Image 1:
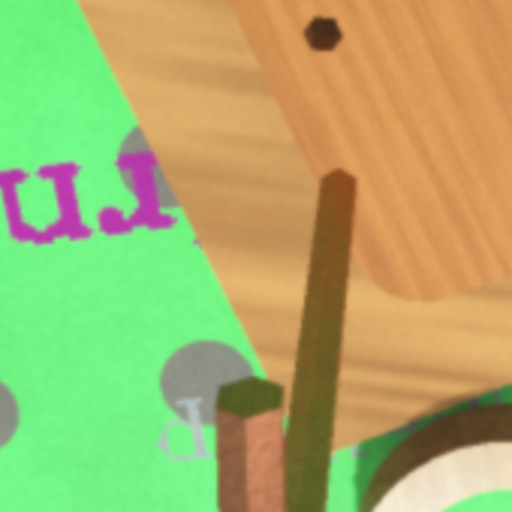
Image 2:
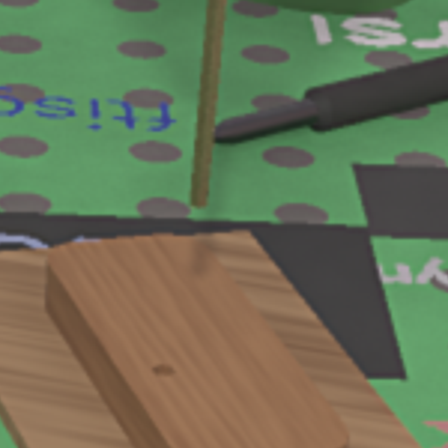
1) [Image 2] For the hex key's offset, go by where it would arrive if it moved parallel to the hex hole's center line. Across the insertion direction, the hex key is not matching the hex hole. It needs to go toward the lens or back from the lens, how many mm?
Back from the lens, 1.1 mm.

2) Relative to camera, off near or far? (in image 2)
Near

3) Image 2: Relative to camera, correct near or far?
Far

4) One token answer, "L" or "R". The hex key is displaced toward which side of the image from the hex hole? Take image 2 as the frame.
R

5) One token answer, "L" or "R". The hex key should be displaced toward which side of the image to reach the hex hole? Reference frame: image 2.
L

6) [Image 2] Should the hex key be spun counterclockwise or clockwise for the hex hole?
Counterclockwise

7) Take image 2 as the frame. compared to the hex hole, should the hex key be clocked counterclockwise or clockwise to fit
counterclockwise
